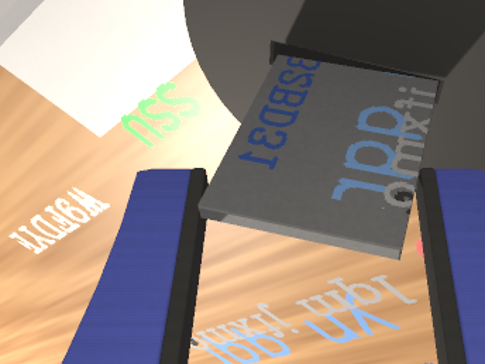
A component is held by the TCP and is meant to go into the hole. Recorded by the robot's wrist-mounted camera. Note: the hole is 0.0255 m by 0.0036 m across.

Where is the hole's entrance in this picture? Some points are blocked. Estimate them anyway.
(354, 72)

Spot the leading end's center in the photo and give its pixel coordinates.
(356, 72)

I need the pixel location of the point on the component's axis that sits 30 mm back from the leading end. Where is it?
(301, 220)

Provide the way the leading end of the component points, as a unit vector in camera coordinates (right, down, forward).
[0.26, -0.67, 0.70]

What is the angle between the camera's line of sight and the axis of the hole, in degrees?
37 degrees

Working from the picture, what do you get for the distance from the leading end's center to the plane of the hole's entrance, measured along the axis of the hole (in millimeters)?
1.1 mm

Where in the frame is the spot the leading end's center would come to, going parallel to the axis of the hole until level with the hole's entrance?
(357, 68)

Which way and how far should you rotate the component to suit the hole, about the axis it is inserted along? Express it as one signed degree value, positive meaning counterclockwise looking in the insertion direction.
-5°

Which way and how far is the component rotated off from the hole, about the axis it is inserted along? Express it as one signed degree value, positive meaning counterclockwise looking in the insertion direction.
+5°

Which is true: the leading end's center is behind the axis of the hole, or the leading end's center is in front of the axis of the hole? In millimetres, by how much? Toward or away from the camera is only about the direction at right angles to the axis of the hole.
in front, 0.9 mm

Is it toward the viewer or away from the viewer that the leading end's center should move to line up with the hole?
away
